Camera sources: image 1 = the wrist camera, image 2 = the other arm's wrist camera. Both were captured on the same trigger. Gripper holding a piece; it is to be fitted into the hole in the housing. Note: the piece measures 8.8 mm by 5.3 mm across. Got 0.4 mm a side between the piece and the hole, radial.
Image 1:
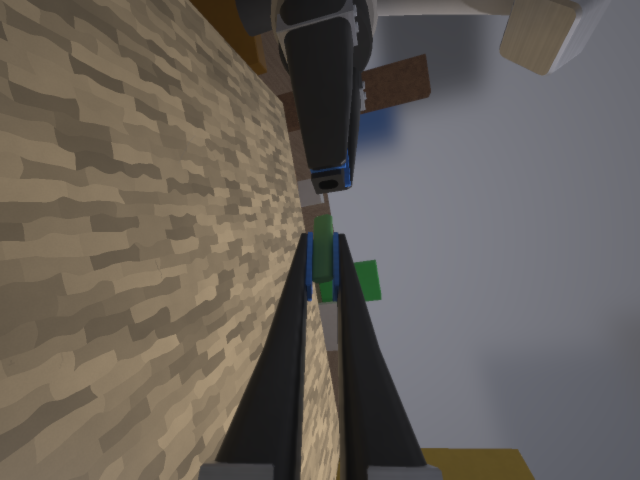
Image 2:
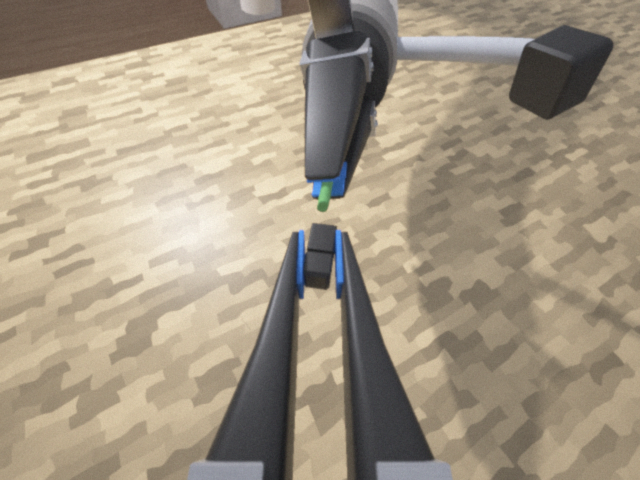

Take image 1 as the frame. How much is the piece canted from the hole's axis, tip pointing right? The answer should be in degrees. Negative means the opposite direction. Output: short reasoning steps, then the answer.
Tip at (323, 218)
30 mm back along its center line: (322, 278)
If it were straight, that would be at (322, 278)
The difference has a component of 0.0 px left
At about 2.52 px/mm, that's 0.0 / 2.52 = 0.0 mm
Its back end leans asin(0.0 / 30) = 0° that way
=> 0

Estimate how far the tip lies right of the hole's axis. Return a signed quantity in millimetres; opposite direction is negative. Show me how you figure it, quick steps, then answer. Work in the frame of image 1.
Tip at (323, 218), hole at (328, 184)
Gap along the axis ≈ 17.0 mm
Pushed straight in, it lands at (323, 190)
Its miss has a component of 4.8 px left
Scale that way ≈ 2.08 px/mm
Offset = 4.8 / 2.08 = 2.3 mm
=> -2.3

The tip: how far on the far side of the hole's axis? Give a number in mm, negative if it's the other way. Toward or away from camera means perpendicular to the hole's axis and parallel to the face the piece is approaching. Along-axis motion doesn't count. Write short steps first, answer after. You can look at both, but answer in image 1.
Image 1: tip at (323, 218), hole at (328, 184)
Image 2: tip at (322, 207), hole at (324, 233)
Let g be the gap along the axis, d the offset away from image 1's camera, and s the offset to the right in image 1
s ≈ -2.3 mm
In image 1 it looks 14.8 mm out along the axis: 0.72 g + 0.69 d + 0.01 s = 14.8
In image 2 it looks 12.3 mm out along the axis: 0.83 g - 0.17 d + 0.53 s = 12.3
Solving: g = 17.0 mm, d = 3.7 mm
=> +3.7

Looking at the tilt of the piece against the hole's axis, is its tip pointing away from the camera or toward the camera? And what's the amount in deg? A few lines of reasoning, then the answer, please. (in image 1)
Tip at (323, 218)
30 mm back along its center line: (322, 278)
If it were straight, that would be at (322, 278)
The difference has a component of 0.0 px away from the camera
At about 1.08 px/mm, that's 0.0 / 1.08 = 0.0 mm
Its back end leans asin(0.0 / 30) = 0° that way
=> 0°

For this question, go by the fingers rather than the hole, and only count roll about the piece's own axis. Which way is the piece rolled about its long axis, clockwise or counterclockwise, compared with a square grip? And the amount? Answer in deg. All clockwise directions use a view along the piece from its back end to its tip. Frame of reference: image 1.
Counterclockwise, 27°

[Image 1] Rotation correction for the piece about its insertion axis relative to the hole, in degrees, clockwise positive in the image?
+13
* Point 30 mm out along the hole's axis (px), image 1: (328, 237)
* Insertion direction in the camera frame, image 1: [0.02, -0.84, 0.54]
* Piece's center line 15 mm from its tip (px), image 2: (326, 184)
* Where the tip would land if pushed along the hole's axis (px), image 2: (317, 236)

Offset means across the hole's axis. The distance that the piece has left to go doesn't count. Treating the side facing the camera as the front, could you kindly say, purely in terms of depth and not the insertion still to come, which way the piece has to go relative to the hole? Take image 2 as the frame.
Toward the front

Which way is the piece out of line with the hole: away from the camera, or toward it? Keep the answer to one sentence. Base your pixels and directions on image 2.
It is out of line away from the camera.

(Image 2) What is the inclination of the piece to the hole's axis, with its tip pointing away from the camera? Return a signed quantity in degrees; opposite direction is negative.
0
